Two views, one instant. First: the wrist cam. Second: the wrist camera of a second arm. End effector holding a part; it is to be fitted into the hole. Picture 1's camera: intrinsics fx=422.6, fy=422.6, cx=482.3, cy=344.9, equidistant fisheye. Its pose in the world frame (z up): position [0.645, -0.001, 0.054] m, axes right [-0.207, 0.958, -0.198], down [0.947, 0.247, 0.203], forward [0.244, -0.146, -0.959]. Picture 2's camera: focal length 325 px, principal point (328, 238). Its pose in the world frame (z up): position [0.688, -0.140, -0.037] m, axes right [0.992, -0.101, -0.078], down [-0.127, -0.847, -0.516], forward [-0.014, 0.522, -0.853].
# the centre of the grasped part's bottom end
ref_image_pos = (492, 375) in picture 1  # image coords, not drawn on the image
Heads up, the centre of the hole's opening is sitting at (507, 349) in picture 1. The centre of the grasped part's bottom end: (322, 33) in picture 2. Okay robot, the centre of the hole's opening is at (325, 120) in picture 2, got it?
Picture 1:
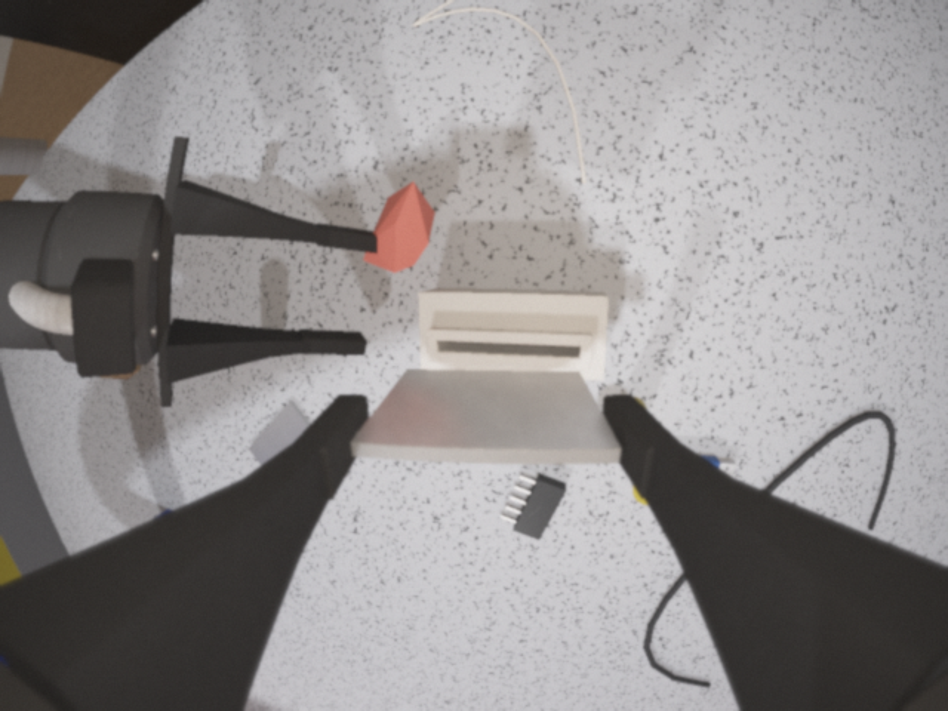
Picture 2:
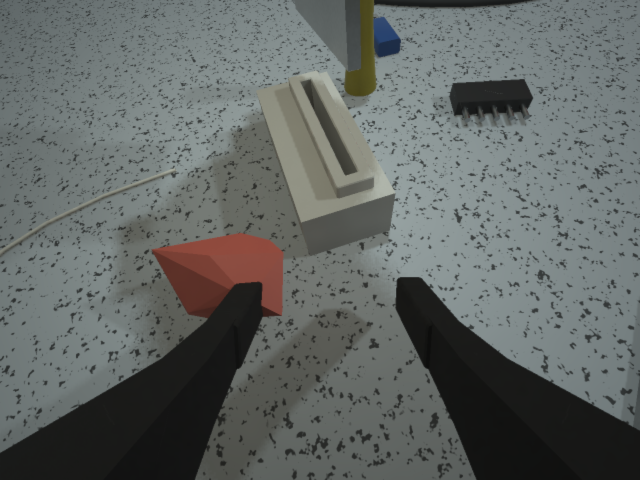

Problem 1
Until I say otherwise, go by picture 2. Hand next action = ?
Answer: Swing the part's tail end 8° nearer to the camera, pivoting on its leading end. Shift the part 2 mm to the left. Then push it straight in.

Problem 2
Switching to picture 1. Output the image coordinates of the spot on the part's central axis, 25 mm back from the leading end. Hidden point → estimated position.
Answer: (490, 398)

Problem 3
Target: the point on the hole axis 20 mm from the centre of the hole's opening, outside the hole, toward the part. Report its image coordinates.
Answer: (500, 359)

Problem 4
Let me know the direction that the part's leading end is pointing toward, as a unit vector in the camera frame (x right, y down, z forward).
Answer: [0.06, -0.24, 0.97]

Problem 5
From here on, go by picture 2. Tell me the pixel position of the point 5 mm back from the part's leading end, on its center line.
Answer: (321, 17)

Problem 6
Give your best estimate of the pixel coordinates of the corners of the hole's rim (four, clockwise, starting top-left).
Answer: (300, 80), (310, 78), (357, 170), (344, 174)

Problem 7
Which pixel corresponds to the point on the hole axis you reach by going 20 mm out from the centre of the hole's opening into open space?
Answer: (321, 79)

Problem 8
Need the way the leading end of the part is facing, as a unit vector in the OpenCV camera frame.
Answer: [0.09, 0.63, 0.77]

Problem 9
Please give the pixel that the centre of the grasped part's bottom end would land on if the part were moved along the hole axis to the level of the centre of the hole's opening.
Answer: (330, 119)

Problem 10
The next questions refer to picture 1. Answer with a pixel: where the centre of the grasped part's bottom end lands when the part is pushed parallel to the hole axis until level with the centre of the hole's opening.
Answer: (506, 353)
